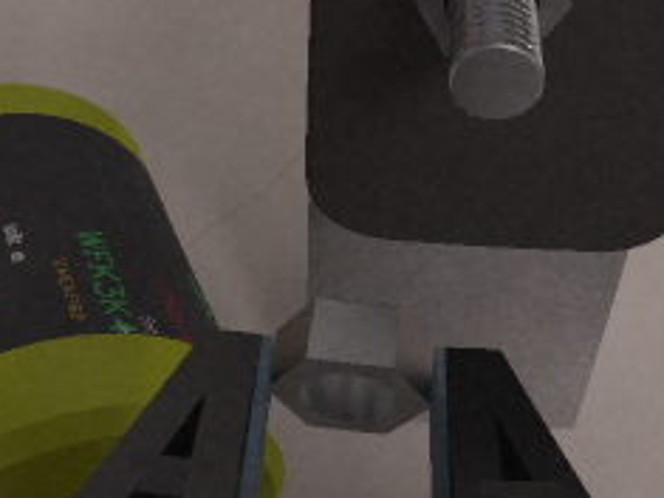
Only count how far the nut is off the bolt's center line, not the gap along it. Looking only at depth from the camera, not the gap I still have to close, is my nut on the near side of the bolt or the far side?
It's on the far side.
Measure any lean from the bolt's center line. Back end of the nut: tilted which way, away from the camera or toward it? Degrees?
Away from the camera, 6°
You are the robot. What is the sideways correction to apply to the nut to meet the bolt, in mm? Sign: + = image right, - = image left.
+8.6 mm
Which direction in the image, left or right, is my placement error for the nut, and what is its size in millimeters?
Left, 8.6 mm
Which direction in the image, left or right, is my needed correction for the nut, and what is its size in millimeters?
Right, 8.6 mm
